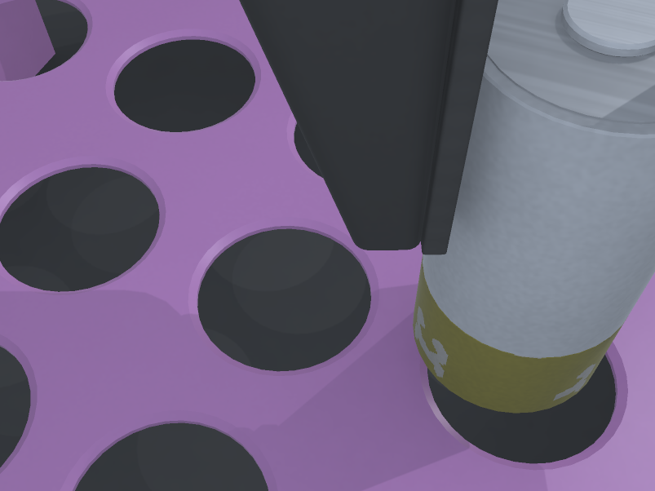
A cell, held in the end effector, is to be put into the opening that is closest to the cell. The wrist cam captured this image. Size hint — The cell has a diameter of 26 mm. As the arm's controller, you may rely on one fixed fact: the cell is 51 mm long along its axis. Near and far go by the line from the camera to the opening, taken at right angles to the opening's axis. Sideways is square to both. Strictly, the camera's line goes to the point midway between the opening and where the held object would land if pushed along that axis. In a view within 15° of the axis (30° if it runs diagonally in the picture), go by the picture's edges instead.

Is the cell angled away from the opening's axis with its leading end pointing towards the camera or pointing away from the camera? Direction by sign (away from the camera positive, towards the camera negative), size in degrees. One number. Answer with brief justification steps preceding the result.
If it were straight, the cell would be seen about 33° from end-on
It's seen about 33° from end-on
Its tail end leans 33 - 33 = 0°
Final answer: 0
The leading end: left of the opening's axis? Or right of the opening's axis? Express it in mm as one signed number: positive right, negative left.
-4.4
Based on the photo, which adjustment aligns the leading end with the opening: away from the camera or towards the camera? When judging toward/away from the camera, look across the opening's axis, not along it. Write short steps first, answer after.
Leading end at [505, 329], opening at [522, 371]
Gap along the axis ≈ 5.4 mm
Pushed straight in, it lands at [498, 348]
Its miss has a component of 12.6 px away from the camera
Scale that way ≈ 5.89 px/mm
Offset = 12.6 / 5.89 = 2.1 mm
Final answer: Towards
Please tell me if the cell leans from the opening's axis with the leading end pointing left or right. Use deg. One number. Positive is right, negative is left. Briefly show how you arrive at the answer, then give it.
Leading end at [505, 329]
50 mm back along its center line: [614, 24]
If it were straight, that would be at [618, 24]
The difference has a component of 3.3 px left
At about 12.22 px/mm, that's 3.3 / 12.22 = 0.3 mm
Its tail end leans asin(0.3 / 50) = 0° that way
Final answer: 0
